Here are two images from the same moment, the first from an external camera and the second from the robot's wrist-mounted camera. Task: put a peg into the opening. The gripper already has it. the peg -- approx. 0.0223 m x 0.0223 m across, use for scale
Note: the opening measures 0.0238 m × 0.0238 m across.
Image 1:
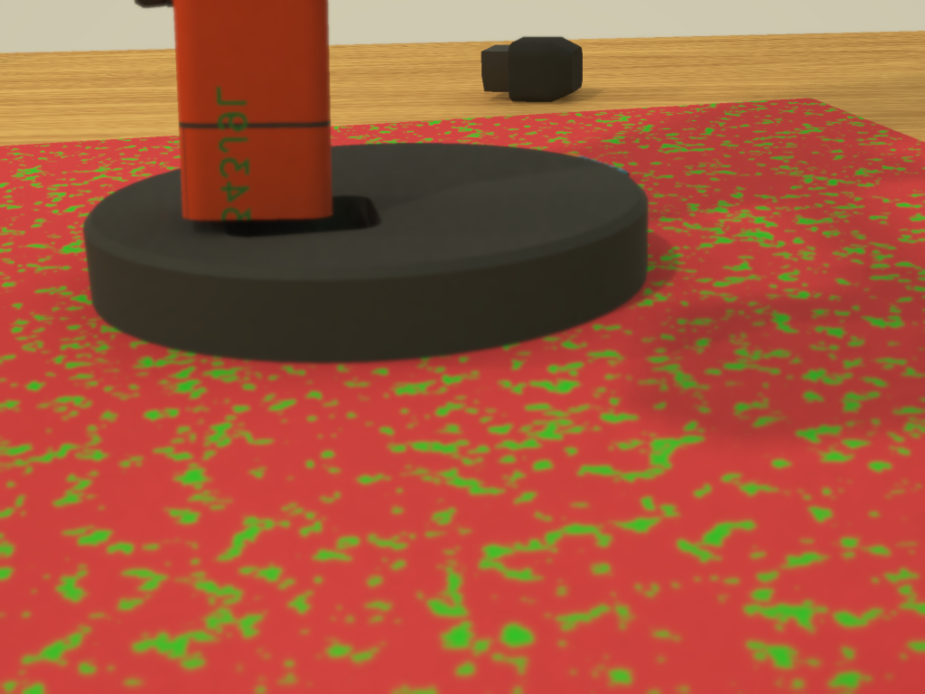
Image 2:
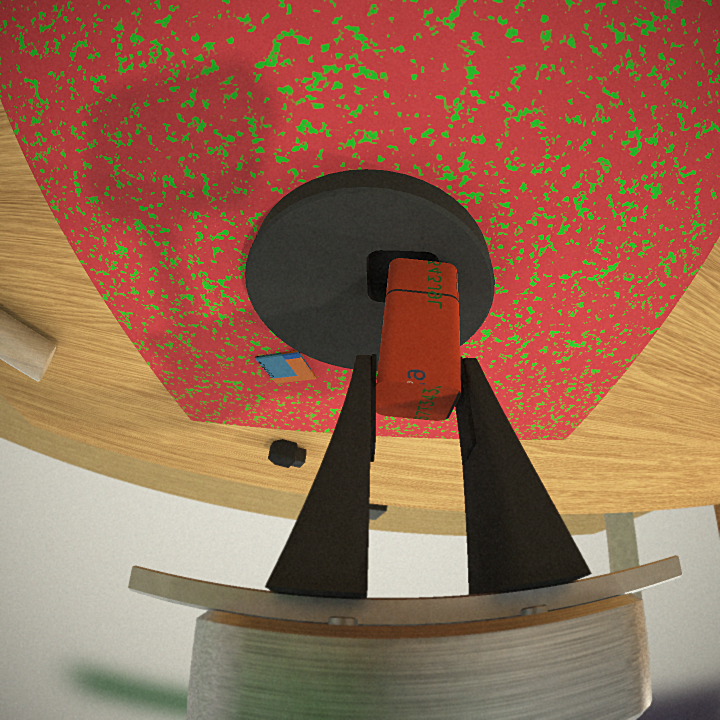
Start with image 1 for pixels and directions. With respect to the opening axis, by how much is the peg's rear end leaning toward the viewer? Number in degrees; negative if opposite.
-4
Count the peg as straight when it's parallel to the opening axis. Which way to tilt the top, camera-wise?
Toward the camera.
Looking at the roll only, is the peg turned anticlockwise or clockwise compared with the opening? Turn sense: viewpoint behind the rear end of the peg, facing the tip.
clockwise
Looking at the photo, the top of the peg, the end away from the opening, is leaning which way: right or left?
right
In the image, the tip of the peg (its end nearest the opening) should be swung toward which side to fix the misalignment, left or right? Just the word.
right
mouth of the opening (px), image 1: (300, 215)
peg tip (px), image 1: (258, 208)
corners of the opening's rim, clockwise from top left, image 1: (222, 203), (368, 193), (385, 227), (224, 239)
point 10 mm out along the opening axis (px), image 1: (296, 151)
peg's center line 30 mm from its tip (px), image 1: (252, 9)
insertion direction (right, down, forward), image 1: [0.03, 0.95, 0.33]
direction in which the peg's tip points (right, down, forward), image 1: [0.00, 0.97, 0.25]
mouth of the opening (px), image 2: (401, 278)
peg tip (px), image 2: (420, 283)
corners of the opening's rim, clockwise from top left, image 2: (365, 249), (440, 252), (433, 304), (367, 301)
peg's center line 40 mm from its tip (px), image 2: (416, 389)
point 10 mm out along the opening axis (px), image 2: (401, 299)
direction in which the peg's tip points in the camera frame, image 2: [0.12, -0.85, 0.52]
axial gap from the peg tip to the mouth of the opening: 1.4 mm
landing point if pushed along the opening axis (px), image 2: (420, 281)
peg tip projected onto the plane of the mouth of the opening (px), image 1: (259, 216)
